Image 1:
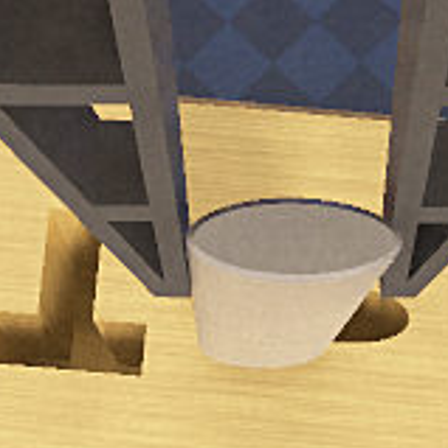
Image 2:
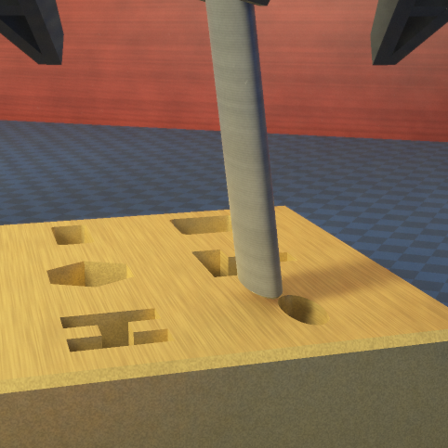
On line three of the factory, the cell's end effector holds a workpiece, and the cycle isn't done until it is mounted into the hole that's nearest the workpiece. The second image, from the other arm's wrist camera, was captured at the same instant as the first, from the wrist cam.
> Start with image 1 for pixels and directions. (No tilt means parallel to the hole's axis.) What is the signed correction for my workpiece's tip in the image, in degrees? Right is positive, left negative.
3°

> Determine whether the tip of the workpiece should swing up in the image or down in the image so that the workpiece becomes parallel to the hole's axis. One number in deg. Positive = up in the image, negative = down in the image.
-8

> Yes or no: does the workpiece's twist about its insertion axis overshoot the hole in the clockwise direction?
No

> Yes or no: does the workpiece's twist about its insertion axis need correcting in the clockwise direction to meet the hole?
Yes

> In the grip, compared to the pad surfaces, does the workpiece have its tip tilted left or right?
left

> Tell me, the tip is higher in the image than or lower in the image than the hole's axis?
lower

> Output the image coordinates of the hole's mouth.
[340, 313]

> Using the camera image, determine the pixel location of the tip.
[262, 343]

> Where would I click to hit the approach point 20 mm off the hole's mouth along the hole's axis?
[345, 275]

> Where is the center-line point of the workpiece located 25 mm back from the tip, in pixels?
[269, 322]

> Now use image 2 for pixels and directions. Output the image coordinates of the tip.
[259, 284]

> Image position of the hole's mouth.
[302, 309]

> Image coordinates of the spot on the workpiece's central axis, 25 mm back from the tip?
[248, 181]

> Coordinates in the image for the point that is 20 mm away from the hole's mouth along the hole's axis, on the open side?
[303, 221]

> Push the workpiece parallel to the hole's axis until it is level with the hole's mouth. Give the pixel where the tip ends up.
[259, 296]

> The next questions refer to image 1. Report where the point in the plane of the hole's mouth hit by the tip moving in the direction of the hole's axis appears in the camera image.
[263, 347]
